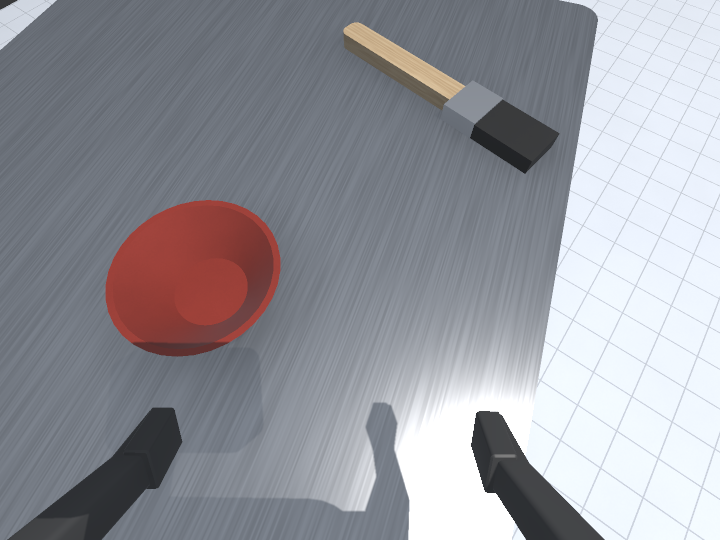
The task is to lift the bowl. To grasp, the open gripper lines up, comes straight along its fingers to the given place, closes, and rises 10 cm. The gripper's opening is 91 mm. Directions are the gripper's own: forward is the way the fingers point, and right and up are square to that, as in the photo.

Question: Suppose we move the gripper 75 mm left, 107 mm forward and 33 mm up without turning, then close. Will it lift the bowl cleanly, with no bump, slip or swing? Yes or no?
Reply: No

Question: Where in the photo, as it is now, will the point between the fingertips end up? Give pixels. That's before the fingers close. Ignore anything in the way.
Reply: (198, 220)

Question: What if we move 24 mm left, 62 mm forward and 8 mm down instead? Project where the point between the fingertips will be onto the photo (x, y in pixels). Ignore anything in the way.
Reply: (285, 335)

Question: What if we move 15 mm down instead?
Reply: (327, 460)

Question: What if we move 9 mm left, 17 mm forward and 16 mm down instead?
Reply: (306, 422)
